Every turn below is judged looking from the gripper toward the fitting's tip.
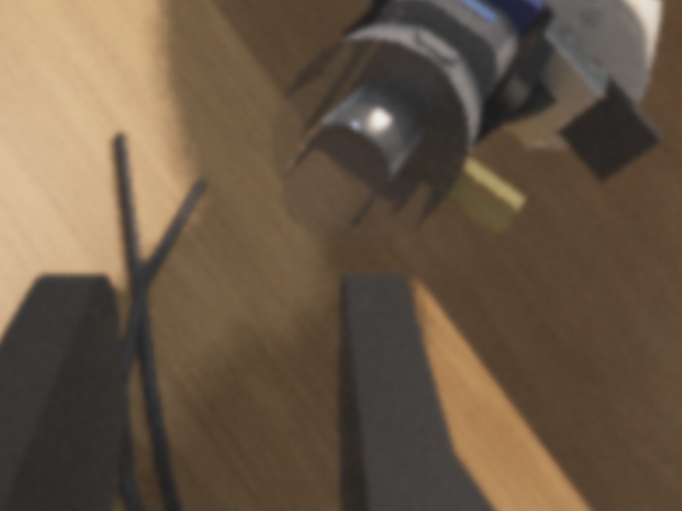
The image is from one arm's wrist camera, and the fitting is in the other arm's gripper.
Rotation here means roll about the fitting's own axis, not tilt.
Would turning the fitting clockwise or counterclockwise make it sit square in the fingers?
counterclockwise
